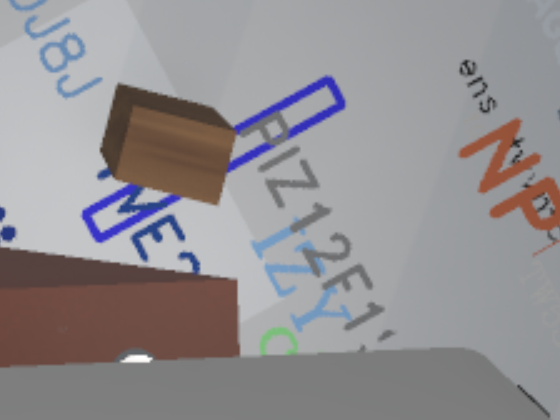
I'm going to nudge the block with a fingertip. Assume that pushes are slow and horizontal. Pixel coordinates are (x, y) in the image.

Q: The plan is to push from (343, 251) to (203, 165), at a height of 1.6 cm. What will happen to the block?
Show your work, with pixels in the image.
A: In the image, it goes mostly left.
The center of mass is at (165, 141).
The push's line passes through the center of mass.
Pushing left, through the center of mass, slides it with almost no turn.
Answer: It slides along with almost no turn.
